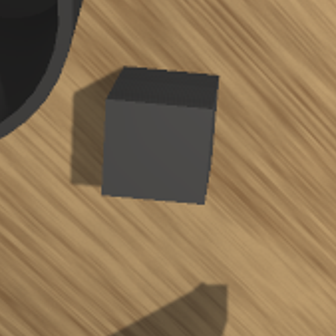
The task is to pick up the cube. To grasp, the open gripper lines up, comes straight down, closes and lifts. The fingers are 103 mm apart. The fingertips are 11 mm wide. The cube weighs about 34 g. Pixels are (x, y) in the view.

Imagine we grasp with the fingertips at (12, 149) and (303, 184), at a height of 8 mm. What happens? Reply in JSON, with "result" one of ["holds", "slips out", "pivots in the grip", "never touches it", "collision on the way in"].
{"result": "holds"}
